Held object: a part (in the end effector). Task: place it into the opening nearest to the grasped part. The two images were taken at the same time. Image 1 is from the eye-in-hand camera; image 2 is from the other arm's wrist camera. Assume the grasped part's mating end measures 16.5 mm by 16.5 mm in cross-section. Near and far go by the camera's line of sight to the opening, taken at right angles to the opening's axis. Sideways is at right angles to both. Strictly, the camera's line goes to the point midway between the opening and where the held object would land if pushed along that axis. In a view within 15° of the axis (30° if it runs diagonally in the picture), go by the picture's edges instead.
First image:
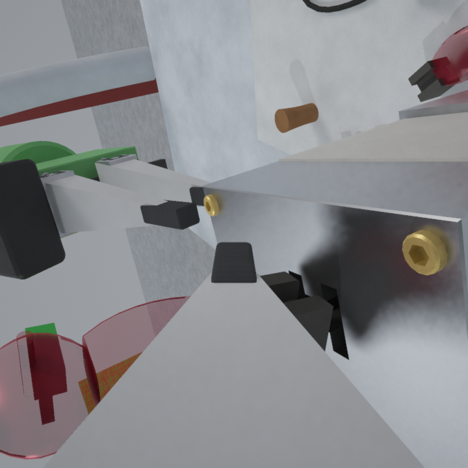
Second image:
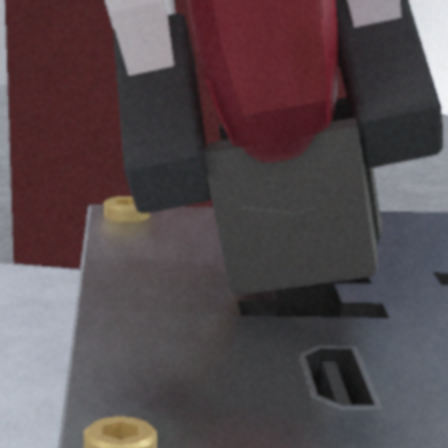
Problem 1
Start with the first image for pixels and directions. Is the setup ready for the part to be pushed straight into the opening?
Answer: No. Tilt the part's rear end 11 degrees down in the image and 8 degrees away from the camera, pivoting on its leading end. Twist it 12 degrees counterclockwise, as seen from its rear end. Then slide it straight in.

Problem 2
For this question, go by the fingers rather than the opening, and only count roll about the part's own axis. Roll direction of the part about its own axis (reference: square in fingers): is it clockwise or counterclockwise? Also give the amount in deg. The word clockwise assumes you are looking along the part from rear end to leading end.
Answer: Clockwise, 9 degrees

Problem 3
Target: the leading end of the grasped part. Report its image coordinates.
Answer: (304, 319)

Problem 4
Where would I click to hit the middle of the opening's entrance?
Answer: (317, 312)

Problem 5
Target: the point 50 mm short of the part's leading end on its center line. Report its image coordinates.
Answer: (63, 380)

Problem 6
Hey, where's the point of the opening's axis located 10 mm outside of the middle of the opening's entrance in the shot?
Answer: (280, 331)

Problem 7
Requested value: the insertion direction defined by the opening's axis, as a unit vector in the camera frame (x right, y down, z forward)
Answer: [0.86, -0.33, 0.39]

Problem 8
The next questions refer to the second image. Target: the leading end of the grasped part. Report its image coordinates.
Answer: (309, 262)

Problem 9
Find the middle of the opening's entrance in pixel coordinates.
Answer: (306, 292)

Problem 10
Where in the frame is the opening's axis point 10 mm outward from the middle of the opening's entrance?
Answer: (312, 209)

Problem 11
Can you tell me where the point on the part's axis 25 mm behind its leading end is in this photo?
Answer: (272, 44)

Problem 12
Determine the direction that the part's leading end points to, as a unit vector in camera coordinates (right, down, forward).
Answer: [0.20, 0.88, 0.43]

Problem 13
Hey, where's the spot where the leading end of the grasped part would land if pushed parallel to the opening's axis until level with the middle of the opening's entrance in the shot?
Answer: (307, 292)

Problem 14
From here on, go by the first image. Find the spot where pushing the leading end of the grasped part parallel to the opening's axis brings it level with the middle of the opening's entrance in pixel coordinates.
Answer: (317, 313)
